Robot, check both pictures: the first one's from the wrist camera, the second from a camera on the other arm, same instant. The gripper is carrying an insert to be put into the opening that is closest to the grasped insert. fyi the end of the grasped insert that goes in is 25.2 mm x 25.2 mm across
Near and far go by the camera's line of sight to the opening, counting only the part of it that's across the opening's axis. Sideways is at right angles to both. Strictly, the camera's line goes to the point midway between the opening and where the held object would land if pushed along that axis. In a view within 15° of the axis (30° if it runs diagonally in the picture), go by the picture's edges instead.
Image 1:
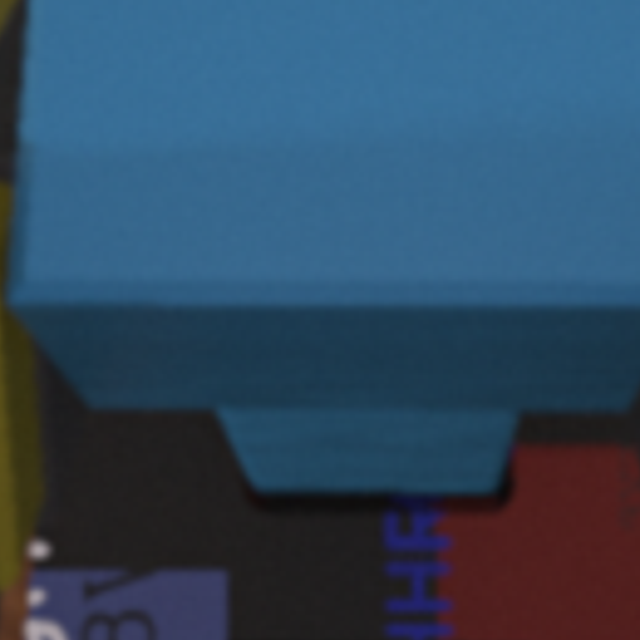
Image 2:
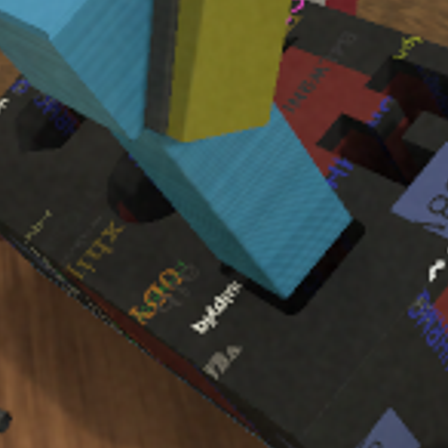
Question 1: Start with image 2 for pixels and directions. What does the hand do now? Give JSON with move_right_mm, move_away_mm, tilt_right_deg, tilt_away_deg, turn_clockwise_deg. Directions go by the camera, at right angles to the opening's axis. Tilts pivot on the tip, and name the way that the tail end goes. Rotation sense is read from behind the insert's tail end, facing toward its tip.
{"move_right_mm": -0.2, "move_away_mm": 0.3, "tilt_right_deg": 0, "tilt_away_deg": 0, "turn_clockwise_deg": 0}
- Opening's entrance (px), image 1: (378, 376)
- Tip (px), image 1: (375, 366)
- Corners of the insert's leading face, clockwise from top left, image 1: (257, 248), (494, 248), (499, 491), (250, 490)
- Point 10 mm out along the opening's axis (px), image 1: (377, 357)
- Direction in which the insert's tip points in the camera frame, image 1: [0.03, 0.38, 0.93]
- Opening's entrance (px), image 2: (290, 249)
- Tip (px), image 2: (282, 237)
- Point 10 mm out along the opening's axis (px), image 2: (273, 227)
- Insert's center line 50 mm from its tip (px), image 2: (188, 113)
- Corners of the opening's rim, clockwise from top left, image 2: (286, 184), (370, 227), (294, 319), (214, 269)
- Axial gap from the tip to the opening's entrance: 6 mm
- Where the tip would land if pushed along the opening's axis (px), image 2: (291, 249)
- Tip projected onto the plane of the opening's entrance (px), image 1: (376, 377)
